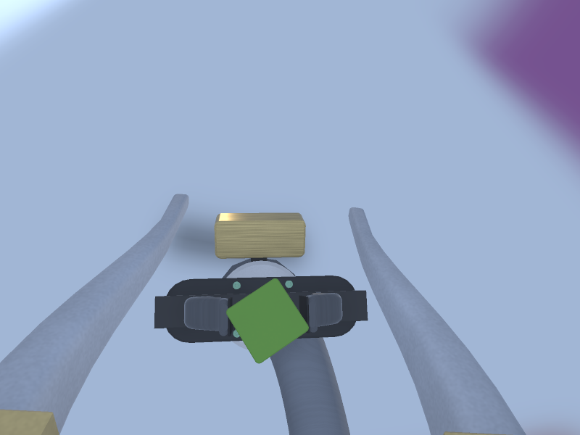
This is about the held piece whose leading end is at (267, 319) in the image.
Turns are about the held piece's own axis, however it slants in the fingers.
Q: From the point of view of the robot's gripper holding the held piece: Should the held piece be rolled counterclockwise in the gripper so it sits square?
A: yes
